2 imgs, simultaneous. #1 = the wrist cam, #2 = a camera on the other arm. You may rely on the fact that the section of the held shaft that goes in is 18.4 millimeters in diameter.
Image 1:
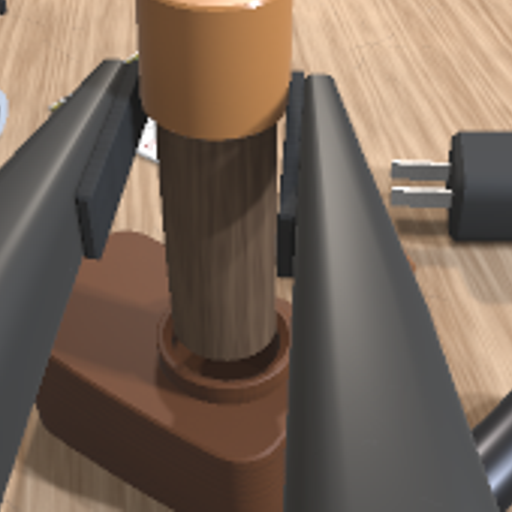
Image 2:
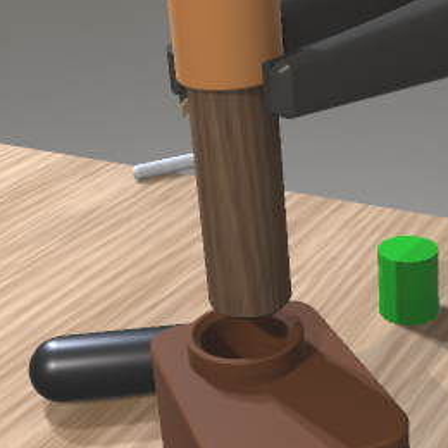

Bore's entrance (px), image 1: (225, 334)
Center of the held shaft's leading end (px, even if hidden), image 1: (224, 328)
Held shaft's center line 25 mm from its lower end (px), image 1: (219, 233)
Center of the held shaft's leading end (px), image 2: (250, 302)
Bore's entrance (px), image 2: (244, 330)
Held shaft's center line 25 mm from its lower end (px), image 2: (241, 199)
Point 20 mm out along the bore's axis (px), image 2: (237, 249)
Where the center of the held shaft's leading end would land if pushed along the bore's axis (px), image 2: (252, 324)
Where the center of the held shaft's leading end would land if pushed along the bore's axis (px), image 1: (225, 346)
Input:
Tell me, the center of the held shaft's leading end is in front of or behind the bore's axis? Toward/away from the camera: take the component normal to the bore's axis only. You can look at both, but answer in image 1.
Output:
In front
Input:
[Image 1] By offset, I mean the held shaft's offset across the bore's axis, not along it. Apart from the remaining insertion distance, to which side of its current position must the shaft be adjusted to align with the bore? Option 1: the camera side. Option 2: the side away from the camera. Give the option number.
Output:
2
